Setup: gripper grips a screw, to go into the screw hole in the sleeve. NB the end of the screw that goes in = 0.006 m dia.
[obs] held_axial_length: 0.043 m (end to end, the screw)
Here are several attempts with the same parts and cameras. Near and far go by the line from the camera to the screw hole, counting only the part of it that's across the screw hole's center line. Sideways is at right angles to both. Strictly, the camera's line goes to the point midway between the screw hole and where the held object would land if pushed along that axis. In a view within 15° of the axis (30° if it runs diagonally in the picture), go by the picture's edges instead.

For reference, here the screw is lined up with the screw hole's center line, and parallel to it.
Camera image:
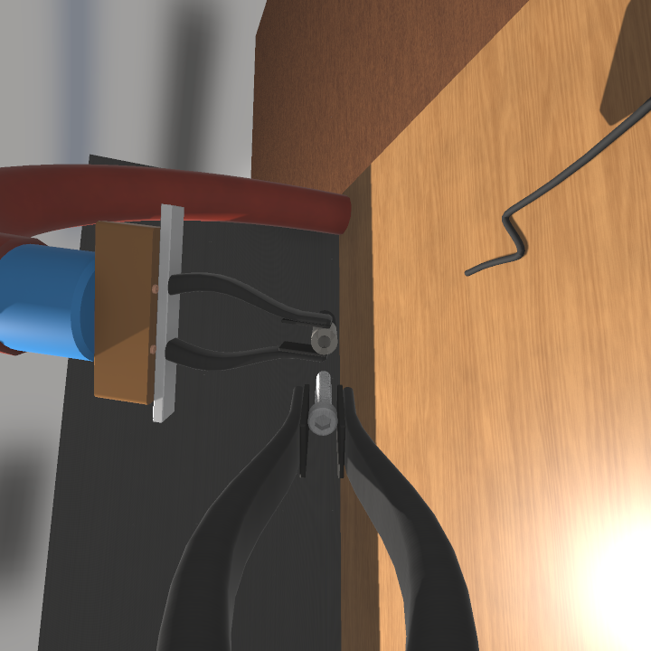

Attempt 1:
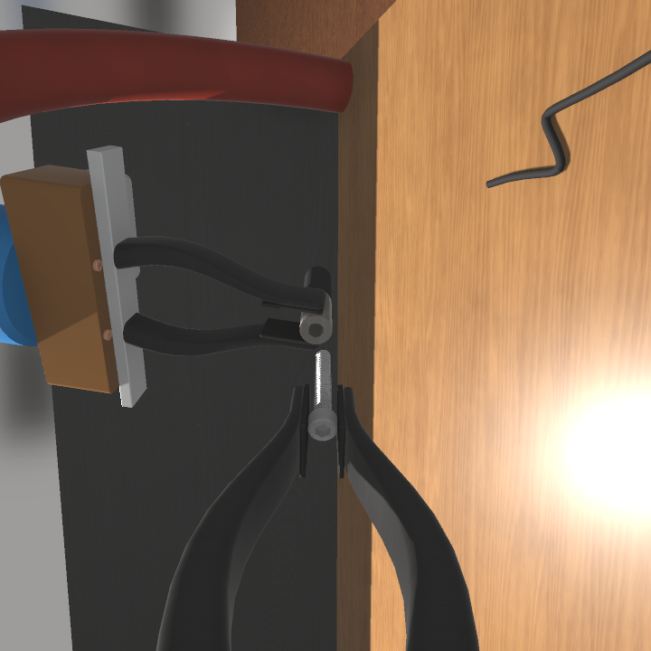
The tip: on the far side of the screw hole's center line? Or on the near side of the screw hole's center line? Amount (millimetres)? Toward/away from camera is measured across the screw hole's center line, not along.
0.2 mm to the far side
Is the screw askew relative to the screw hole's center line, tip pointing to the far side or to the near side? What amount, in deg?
0°

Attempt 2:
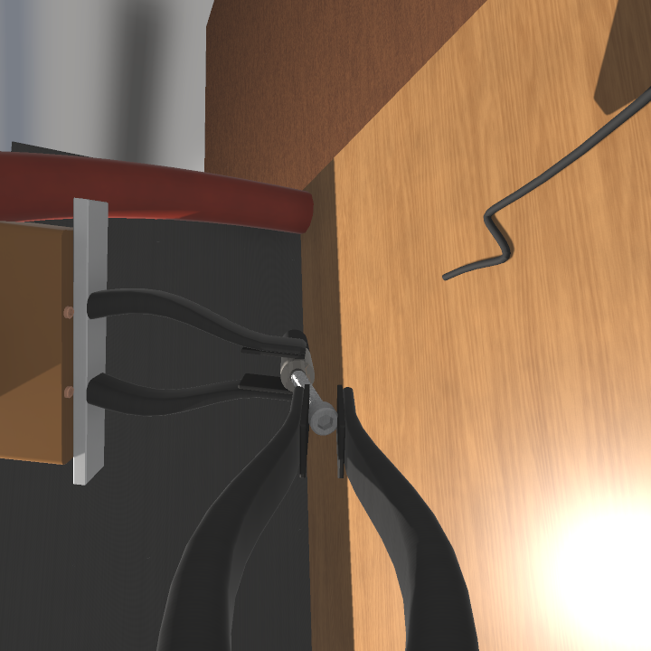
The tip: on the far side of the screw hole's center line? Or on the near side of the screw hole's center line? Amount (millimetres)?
2.3 mm to the near side
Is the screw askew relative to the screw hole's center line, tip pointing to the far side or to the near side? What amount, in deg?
1° to the near side

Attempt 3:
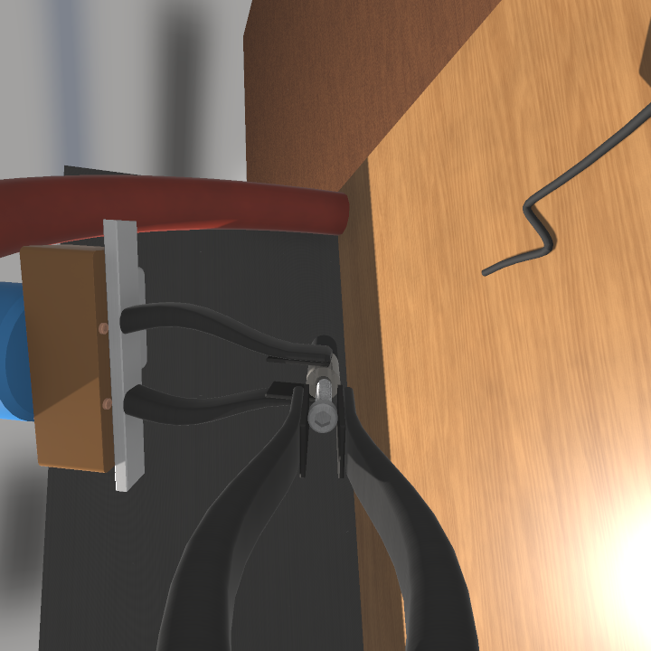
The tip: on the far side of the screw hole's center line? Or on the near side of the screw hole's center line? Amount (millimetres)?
1.2 mm to the near side
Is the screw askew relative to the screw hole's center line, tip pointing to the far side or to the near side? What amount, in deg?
6° to the far side

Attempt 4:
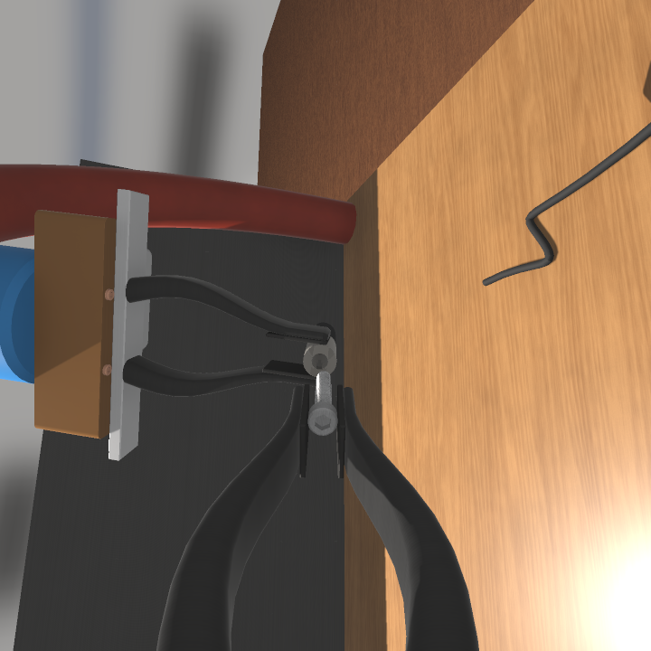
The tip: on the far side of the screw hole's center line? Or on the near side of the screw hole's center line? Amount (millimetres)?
3.8 mm to the far side
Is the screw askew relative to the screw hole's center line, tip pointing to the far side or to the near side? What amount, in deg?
2° to the near side

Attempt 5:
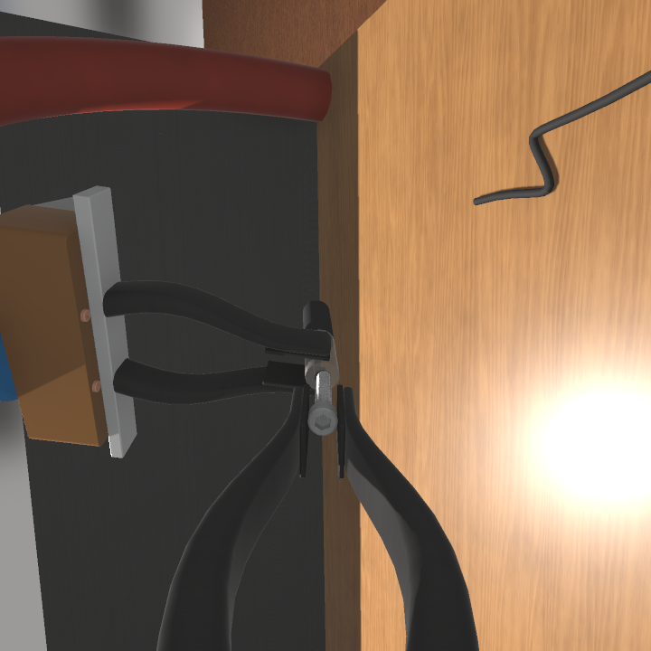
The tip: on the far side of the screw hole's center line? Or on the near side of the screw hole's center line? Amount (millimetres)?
2.7 mm to the near side
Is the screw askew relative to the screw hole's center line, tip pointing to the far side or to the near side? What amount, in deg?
18° to the far side

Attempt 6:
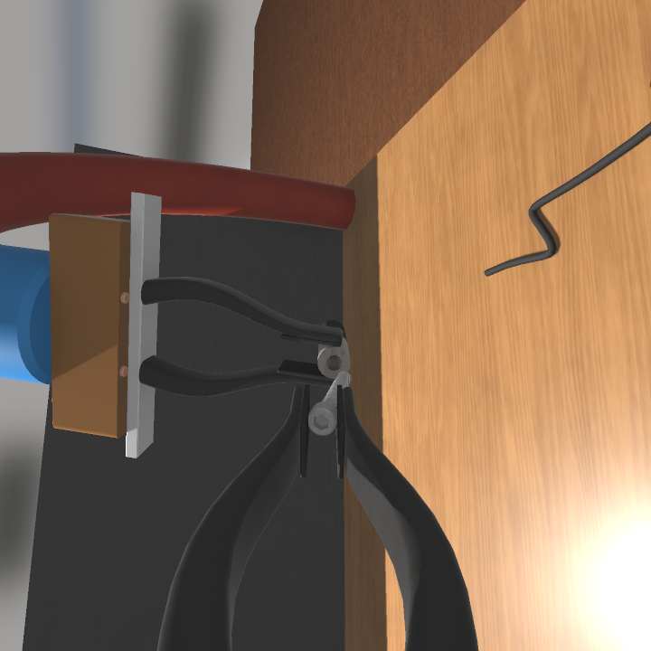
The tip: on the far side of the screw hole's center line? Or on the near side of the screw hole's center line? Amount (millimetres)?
1.8 mm to the far side
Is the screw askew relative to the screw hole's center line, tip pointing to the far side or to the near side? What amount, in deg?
1° to the far side

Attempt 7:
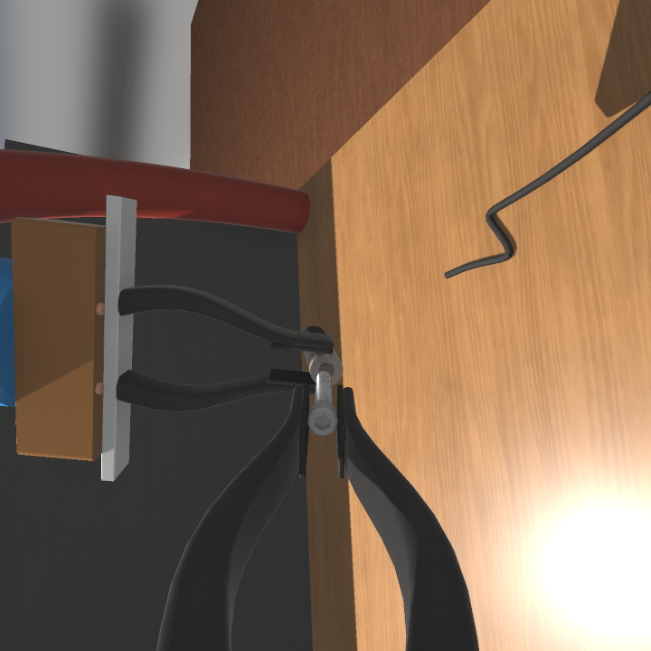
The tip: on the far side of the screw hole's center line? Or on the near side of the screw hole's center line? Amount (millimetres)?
1.5 mm to the near side
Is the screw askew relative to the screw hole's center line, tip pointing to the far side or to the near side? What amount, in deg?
3° to the far side
